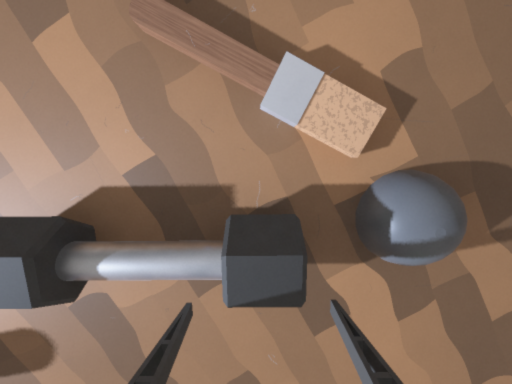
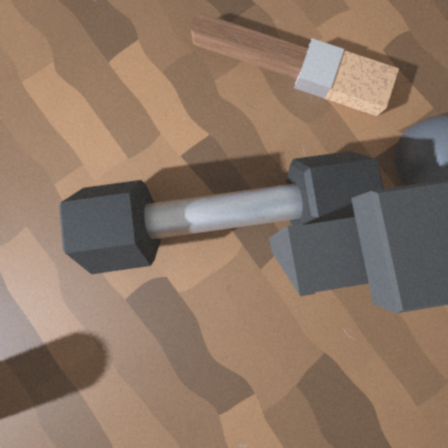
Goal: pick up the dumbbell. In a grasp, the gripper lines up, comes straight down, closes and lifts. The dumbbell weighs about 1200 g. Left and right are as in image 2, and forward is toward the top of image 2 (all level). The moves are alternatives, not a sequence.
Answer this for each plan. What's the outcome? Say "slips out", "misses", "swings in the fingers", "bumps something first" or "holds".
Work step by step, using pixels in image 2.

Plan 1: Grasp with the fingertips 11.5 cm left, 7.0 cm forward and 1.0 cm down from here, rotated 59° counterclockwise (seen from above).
Open fingertips: [139, 189] and [187, 80]
Their height above the table: 2.6 cm
Way in: a finger hits the dumbbell at [132, 188].
Answer: bumps something first

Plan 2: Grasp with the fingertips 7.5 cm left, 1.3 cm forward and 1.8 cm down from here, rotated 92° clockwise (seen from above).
Open fingertips: [215, 158] and [229, 276]
Their height above the table: 1.9 cm
Way in: clear.
The fingers overlap it by 1.9 cm from their tips.
Width at the pads: 2.3 cm
Once gripped, the pads press on it head-on.
Weight: about 1200 g
Center of mass: [223, 211], 0.1 cm horizontally from the middle of where it's gripped
The pads can hold that.
Answer: holds

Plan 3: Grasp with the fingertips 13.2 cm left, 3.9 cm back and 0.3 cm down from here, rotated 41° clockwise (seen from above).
Open fingertips: [76, 260] and [188, 332]
Their height above the table: 3.3 cm
Way in: a finger hits the dumbbell at [68, 255].
Answer: bumps something first
